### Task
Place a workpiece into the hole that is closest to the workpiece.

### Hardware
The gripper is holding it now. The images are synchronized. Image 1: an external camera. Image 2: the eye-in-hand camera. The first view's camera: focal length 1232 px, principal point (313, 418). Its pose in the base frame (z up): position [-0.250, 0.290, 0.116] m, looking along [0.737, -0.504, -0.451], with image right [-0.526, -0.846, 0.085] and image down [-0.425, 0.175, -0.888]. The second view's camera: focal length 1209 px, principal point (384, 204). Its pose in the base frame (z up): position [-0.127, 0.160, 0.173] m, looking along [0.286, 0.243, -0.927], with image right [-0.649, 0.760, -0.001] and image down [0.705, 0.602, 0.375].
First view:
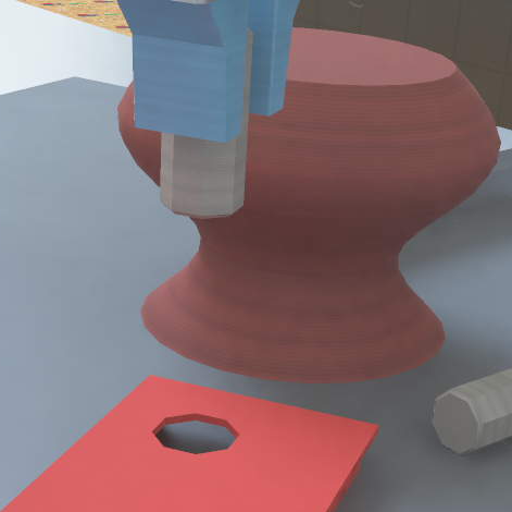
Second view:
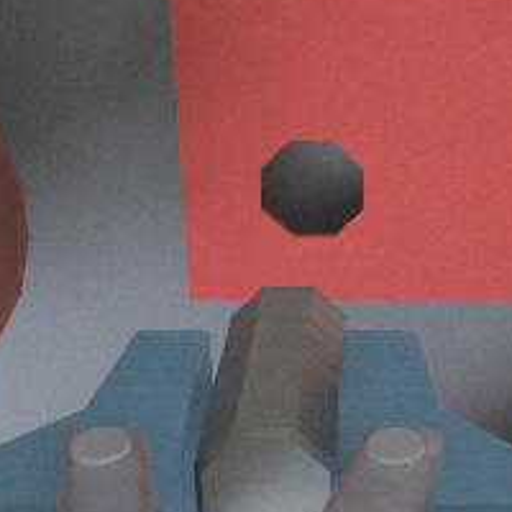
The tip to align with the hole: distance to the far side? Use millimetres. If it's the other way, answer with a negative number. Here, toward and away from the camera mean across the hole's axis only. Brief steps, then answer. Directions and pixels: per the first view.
The first view: tip at (201, 207), hole at (195, 433)
The second view: tip at (290, 334), hole at (312, 189)
Let g be the gap along the axis, d the offset away from the first view's camera, and s the offset to the right in the first view
s ≈ -0.8 mm
In the first view it looks 38.1 mm out along the axis: 0.88 g + 0.47 d = 38.1
In the second view it looks 0.2 mm across the axis (right is positive): -0.86 d - 0.51 s = 0.2
Solving: g = 43.2 mm, d = 0.2 mm
Answer: -0.2
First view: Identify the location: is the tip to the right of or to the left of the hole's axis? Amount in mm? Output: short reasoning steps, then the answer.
Tip at (201, 207), hole at (195, 433)
Gap along the axis ≈ 43.0 mm
Pushed straight in, it lands at (191, 432)
Its miss has a component of 4.5 px left
Scale that way ≈ 5.43 px/mm
Offset = 4.5 / 5.43 = 0.8 mm
Answer: Left, 0.8 mm
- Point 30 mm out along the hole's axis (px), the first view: (203, 280)
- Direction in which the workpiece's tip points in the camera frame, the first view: [-0.08, 0.89, 0.45]
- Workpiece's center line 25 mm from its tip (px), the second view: (271, 462)
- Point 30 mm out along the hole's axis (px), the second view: (298, 278)
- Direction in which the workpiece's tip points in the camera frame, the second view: [0.00, -0.38, 0.92]
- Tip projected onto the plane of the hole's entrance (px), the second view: (312, 195)
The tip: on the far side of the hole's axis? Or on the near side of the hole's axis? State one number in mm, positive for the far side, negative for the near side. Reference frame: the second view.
+0.9
